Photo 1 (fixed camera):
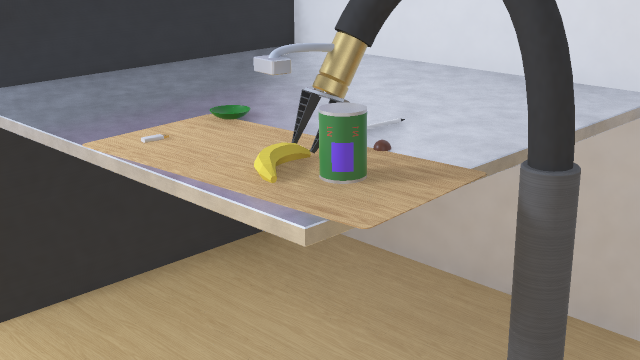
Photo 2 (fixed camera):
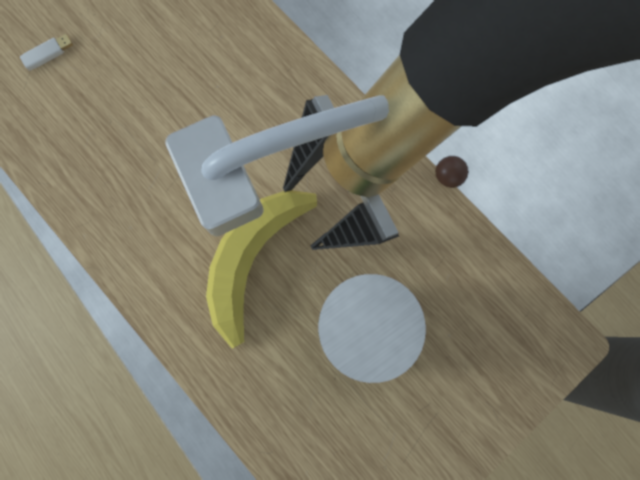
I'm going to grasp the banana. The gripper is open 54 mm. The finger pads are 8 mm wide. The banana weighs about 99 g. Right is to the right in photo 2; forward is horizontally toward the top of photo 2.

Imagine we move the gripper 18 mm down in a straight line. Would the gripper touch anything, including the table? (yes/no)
yes
